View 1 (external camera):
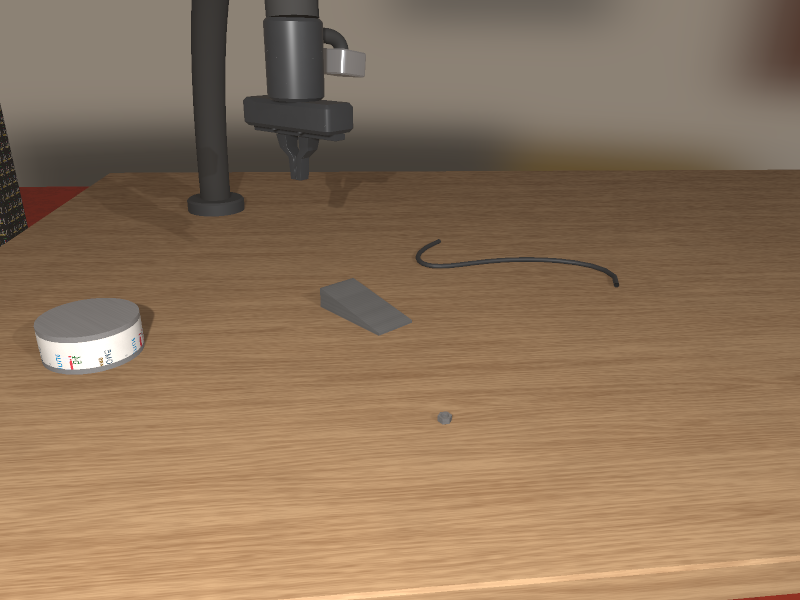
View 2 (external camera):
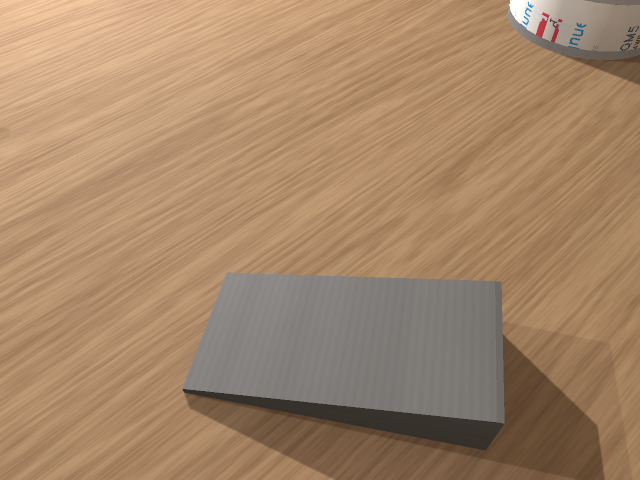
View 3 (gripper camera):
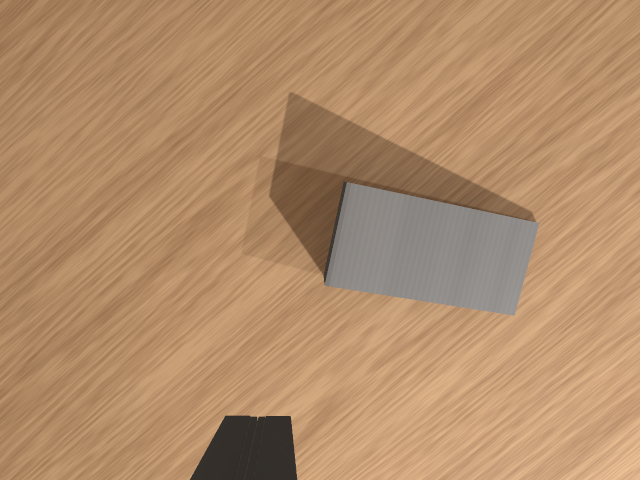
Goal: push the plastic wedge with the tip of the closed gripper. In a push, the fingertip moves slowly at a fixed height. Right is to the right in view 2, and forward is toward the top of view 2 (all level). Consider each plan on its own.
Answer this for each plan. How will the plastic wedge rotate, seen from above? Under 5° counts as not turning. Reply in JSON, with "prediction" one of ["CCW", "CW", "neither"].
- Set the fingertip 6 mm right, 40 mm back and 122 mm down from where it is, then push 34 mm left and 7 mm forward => {"prediction": "neither"}
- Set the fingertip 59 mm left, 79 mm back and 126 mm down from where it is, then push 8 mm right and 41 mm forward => {"prediction": "CCW"}
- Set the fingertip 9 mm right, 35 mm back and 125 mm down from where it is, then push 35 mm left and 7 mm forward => {"prediction": "neither"}
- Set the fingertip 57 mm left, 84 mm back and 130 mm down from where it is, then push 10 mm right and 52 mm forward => {"prediction": "CCW"}
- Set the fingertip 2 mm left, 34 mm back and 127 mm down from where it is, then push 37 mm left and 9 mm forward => {"prediction": "neither"}
